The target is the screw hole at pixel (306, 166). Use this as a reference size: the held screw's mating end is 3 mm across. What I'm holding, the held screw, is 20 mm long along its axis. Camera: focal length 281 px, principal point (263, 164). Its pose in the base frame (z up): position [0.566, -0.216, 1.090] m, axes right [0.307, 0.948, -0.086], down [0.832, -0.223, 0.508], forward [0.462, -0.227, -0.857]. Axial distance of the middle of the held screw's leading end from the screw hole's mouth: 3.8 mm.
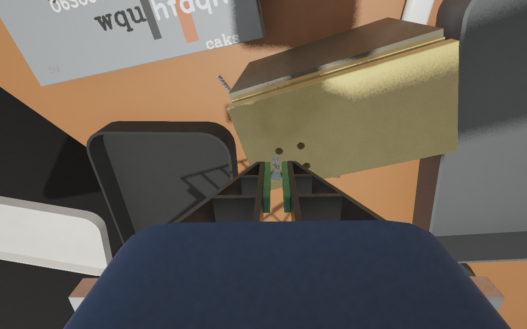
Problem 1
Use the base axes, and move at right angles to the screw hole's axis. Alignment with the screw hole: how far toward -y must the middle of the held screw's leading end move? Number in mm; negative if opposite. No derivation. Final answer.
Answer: -12.9

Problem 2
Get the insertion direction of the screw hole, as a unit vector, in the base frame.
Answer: [0.00, 0.00, -1.00]

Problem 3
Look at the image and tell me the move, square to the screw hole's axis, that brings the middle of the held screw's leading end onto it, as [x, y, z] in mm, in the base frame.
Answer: [10.6, 12.9, 0.0]

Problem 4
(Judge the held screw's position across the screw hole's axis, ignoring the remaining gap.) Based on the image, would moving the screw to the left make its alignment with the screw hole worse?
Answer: Yes

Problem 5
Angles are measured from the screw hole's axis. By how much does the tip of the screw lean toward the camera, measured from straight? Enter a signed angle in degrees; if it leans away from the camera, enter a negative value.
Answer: -5°

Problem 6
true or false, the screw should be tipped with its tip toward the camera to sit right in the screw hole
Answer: true

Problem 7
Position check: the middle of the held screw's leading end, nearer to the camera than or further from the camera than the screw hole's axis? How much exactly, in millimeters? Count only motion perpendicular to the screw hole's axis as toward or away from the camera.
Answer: Nearer, 6.9 mm

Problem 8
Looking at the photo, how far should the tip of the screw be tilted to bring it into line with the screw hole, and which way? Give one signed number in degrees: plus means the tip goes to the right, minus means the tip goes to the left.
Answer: 3°

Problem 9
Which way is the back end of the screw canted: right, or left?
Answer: It's canted right.
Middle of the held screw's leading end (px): (275, 158)
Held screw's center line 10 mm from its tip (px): (276, 166)
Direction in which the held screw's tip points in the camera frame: [0.03, -0.43, 0.90]
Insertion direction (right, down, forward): [0.09, -0.51, 0.86]
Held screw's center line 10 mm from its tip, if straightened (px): (274, 168)
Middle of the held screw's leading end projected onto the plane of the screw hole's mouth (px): (276, 154)
